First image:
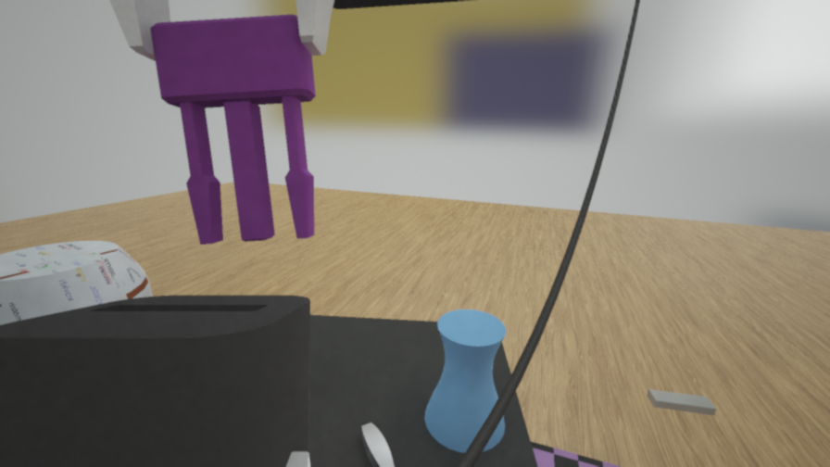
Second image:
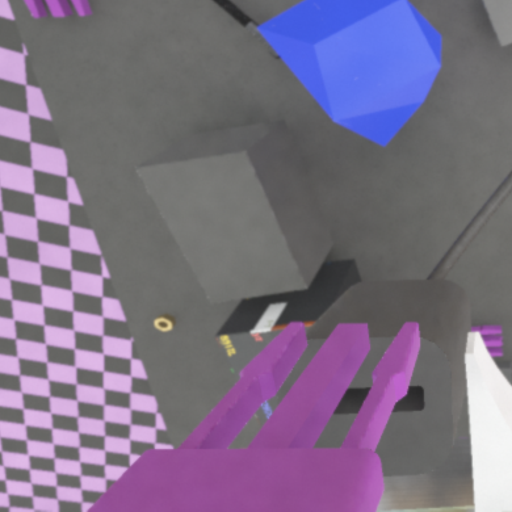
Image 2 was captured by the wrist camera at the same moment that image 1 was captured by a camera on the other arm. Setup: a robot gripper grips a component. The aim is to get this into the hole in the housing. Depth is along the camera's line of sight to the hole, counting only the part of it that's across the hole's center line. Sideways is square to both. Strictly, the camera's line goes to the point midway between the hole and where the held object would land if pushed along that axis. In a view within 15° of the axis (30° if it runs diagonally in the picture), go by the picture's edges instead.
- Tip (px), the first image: [259, 239]
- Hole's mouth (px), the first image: [182, 308]
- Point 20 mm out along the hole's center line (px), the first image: [183, 188]
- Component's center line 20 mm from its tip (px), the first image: [247, 148]
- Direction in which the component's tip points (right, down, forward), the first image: [0.06, 0.99, 0.14]
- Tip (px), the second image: [355, 334]
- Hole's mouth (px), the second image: [360, 400]
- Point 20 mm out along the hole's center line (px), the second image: [322, 465]
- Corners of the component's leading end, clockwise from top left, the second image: [289, 322], [418, 322], [420, 346], [293, 347]
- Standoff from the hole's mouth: 11.5 mm
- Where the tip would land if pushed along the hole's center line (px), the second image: [374, 310]
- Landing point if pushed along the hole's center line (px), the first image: [258, 290]
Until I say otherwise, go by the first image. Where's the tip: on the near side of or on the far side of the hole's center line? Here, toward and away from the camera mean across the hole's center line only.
Far side
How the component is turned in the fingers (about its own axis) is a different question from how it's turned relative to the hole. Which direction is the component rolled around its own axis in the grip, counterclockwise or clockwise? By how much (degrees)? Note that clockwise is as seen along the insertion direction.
0°
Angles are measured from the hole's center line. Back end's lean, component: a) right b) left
b
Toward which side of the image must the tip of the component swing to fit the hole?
Left
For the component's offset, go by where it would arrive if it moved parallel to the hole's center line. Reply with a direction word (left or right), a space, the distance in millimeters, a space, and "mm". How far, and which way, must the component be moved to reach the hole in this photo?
left 12.9 mm
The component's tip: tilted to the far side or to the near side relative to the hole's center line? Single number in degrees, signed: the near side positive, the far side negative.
-7
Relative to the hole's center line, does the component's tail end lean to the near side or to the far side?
Near side
